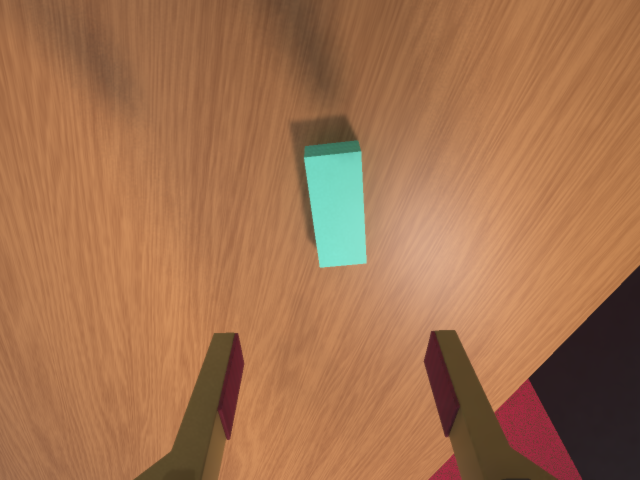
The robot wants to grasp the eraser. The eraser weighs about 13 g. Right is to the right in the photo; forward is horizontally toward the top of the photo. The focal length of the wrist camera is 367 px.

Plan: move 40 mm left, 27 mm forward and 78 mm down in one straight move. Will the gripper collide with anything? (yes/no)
yes
